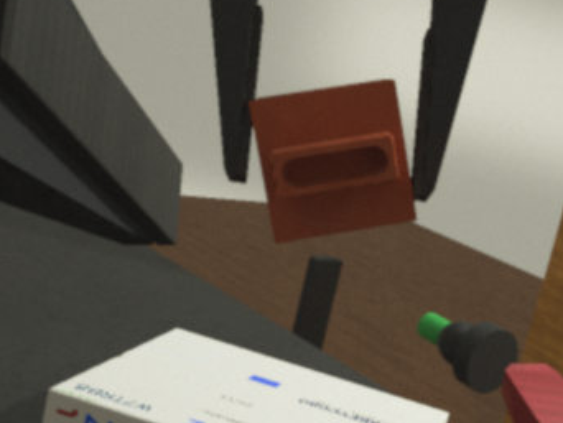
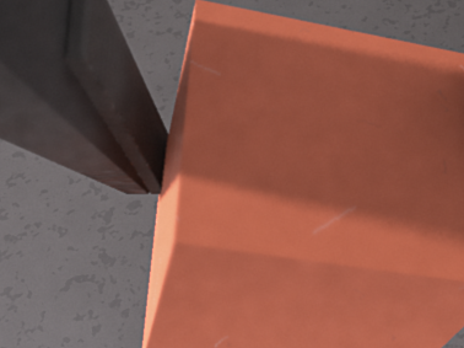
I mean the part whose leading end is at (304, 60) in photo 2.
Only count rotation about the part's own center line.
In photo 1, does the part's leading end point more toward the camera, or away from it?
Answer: toward

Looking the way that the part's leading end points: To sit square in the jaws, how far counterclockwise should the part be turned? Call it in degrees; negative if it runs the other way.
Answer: 15

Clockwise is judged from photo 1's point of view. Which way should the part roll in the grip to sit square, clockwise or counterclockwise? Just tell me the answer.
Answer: clockwise
